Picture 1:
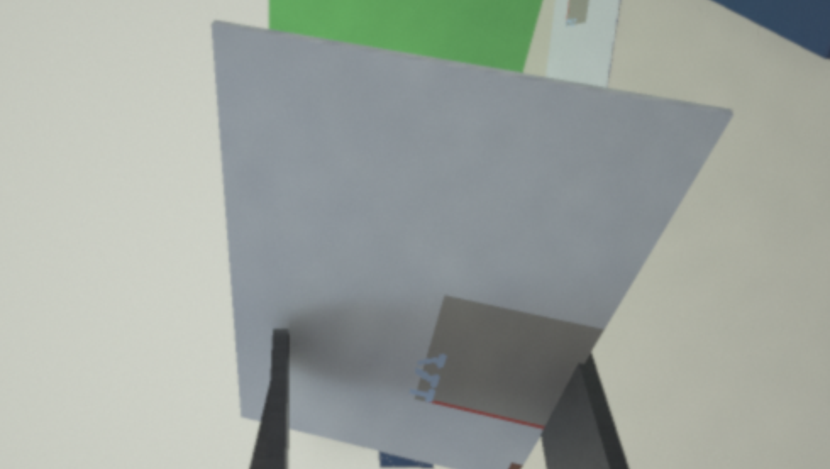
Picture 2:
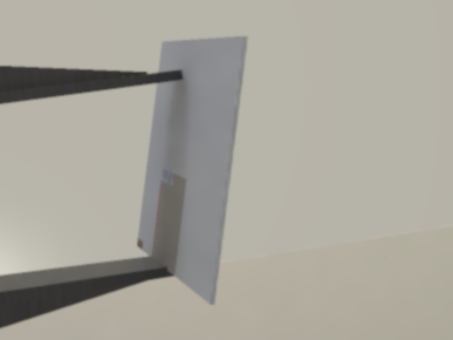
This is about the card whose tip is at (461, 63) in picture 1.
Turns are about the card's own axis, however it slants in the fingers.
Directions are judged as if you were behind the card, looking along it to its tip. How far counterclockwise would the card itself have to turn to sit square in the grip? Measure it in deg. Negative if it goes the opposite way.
-14
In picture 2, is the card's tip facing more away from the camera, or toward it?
Toward
